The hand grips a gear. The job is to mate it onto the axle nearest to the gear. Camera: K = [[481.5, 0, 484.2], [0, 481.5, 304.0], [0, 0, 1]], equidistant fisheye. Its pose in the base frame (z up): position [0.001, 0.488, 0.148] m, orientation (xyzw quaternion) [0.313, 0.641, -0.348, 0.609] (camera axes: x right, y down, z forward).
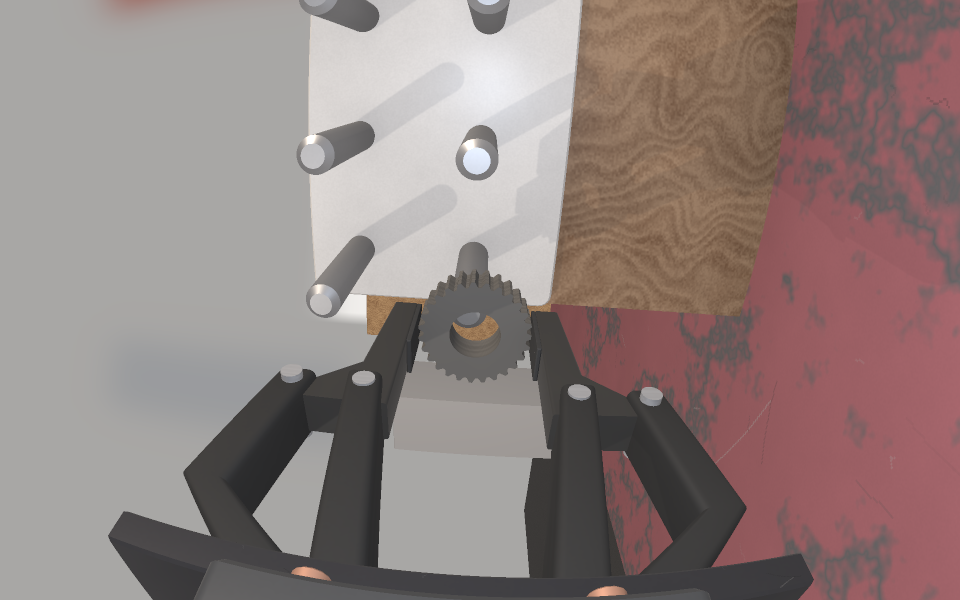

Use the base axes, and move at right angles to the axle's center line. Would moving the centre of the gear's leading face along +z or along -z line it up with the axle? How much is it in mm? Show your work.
Move right ≈ -2.4 mm, along [0.02, 0.00, -1.00]
Move to the far side ≈ -1.2 mm, along [0.99, 0.15, 0.02]
z: -2.4 × -1.0 + -1.2 × 0.02 = 2.4 mm
Final answer: +z, 2.4 mm

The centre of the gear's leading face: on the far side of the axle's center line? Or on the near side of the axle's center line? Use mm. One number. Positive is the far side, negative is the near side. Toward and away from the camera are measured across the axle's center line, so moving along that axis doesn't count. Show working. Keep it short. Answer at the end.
Leading end at [476, 319], axle at [467, 314]
Gap along the axis ≈ 0.3 mm
Pushed straight on, it lands at [476, 319]
Its miss has a component of 4.0 px to the far side
Scale that way ≈ 3.24 px/mm
Offset = 4.0 / 3.24 = 1.2 mm
Final answer: 1.2

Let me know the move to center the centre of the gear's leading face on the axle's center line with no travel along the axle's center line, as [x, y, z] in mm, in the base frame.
[-1.3, -0.2, 2.4]

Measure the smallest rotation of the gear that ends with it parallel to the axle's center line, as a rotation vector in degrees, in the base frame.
[0, 0, -1]

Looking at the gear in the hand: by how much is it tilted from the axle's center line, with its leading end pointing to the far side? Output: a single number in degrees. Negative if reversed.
1

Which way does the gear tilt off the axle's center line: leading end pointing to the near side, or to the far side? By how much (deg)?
Far side, 1 degree
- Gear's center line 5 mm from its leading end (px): [475, 328]
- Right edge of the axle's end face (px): [479, 315]
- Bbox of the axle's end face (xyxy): [455, 303, 479, 325]
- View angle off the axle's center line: 27 degrees
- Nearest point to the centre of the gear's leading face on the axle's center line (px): [467, 314]
